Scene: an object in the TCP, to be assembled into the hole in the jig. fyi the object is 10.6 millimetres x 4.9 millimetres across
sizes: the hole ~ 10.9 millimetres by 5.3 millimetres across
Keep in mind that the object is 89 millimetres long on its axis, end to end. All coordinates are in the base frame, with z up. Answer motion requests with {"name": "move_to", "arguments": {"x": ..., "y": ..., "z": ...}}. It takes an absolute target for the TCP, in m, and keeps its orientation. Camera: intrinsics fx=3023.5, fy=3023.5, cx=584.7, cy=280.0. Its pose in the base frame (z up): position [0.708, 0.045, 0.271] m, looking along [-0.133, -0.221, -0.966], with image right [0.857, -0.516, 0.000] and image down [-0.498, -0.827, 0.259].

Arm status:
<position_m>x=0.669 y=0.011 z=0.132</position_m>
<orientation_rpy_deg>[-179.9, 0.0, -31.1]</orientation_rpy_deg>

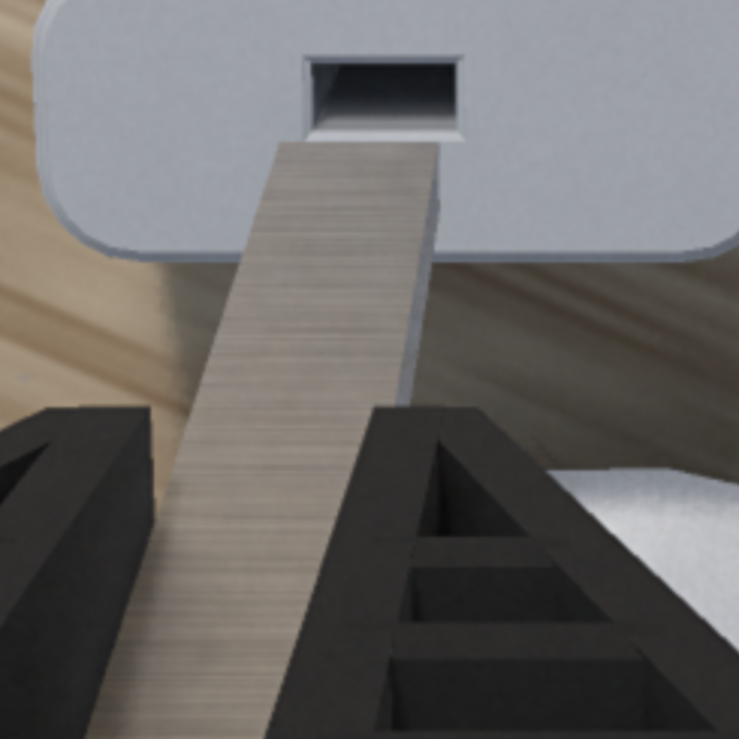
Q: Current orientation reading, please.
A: [-179.9, 0.0, -31.1]
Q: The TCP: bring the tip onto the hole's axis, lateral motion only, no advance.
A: {"name": "move_to", "arguments": {"x": 0.669, "y": 0.011, "z": 0.132}}
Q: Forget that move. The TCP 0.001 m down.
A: {"name": "move_to", "arguments": {"x": 0.669, "y": 0.011, "z": 0.131}}
